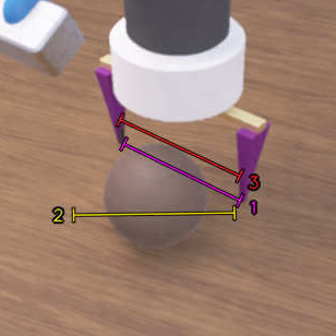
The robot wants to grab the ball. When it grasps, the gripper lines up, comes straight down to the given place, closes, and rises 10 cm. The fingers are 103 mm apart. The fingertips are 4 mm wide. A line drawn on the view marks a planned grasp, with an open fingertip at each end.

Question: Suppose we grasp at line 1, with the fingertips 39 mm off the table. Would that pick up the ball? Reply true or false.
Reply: false
